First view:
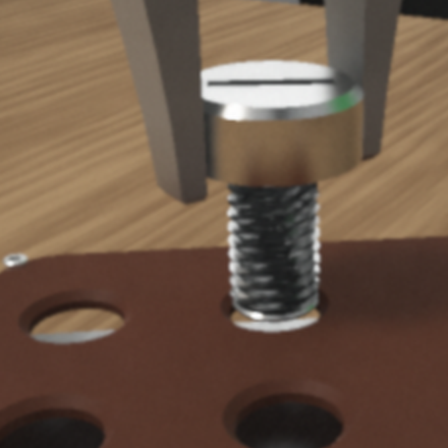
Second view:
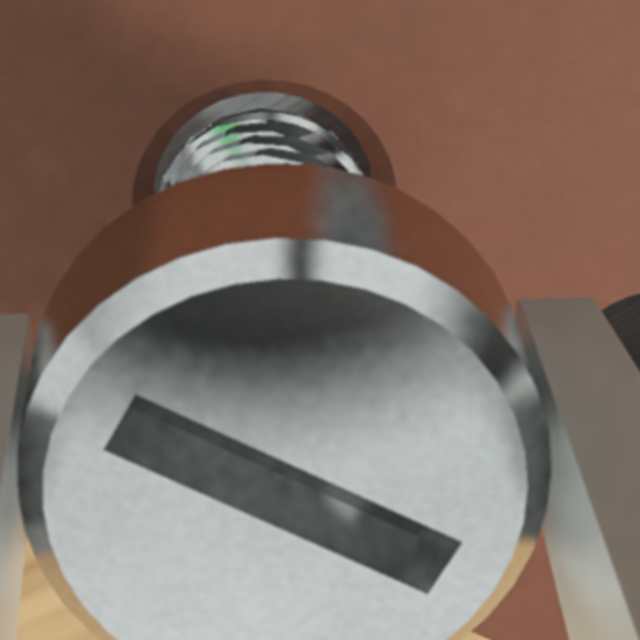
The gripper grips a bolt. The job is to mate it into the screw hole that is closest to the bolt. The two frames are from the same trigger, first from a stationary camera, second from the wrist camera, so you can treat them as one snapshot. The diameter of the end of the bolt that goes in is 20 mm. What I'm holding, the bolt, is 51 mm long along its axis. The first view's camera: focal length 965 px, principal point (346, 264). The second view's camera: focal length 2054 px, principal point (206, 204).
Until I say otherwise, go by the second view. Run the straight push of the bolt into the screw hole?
Yes. It's lined up and straight, so slide it straight in.
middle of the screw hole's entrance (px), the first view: (274, 303)
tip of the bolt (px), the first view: (275, 302)
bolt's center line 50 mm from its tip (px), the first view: (271, 87)
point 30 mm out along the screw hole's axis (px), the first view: (271, 179)
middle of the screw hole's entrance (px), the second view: (264, 204)
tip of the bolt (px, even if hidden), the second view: (263, 204)
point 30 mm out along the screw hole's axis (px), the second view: (277, 358)
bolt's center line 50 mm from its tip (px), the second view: (284, 488)
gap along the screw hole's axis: 0.3 mm
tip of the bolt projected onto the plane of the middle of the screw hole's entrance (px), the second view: (263, 203)
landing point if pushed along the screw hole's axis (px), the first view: (275, 303)

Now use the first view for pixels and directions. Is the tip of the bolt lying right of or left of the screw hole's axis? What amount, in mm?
right, 0.1 mm

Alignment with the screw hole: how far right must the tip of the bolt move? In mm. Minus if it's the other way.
-0.1
